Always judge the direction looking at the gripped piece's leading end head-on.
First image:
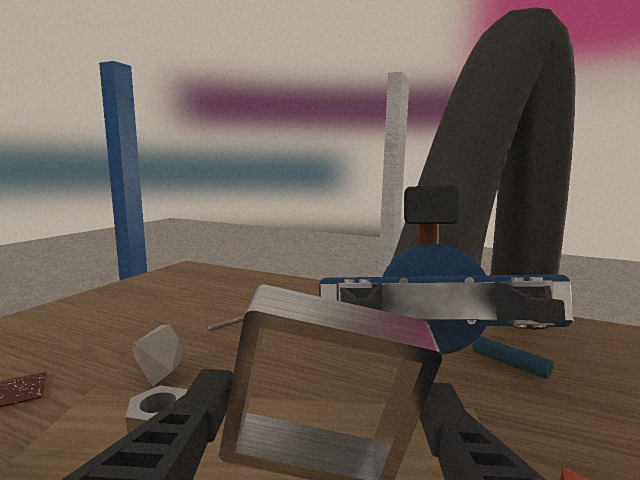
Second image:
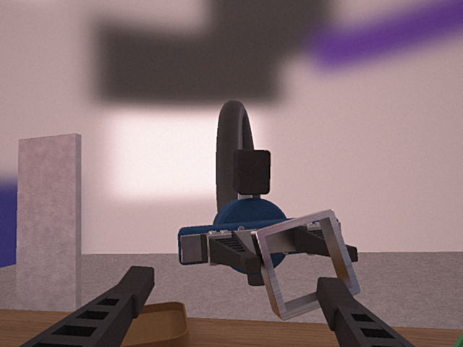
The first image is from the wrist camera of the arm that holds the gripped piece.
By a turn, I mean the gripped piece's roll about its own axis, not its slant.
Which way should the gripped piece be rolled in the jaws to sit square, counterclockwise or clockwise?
Clockwise
